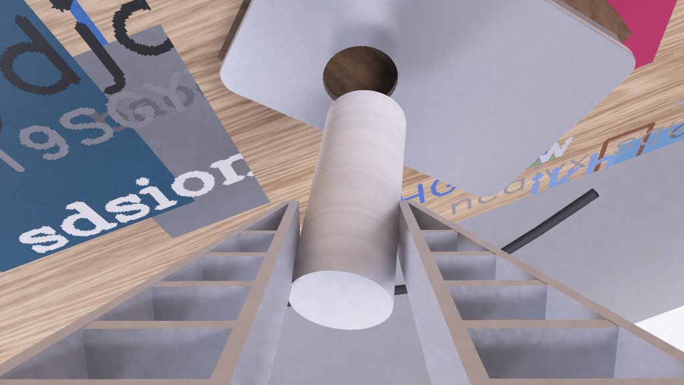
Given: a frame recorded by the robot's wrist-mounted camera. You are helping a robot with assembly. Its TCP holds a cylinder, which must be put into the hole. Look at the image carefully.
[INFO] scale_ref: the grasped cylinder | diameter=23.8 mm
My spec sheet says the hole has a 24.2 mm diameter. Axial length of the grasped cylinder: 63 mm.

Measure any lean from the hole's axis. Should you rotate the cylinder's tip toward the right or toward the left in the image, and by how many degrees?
Toward the left, 7°

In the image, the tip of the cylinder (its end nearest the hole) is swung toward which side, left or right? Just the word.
right

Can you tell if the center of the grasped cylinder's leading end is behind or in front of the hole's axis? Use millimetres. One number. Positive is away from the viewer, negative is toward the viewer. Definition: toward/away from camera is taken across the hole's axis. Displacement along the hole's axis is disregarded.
2

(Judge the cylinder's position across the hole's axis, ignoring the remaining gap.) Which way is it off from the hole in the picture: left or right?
Right
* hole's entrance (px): [360, 79]
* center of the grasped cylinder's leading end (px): [366, 122]
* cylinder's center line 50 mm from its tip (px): [346, 256]
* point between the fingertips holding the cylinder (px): [348, 226]
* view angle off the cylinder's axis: 40°
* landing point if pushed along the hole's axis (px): [364, 85]
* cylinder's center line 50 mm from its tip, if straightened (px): [371, 256]
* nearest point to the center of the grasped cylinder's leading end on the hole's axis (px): [361, 116]
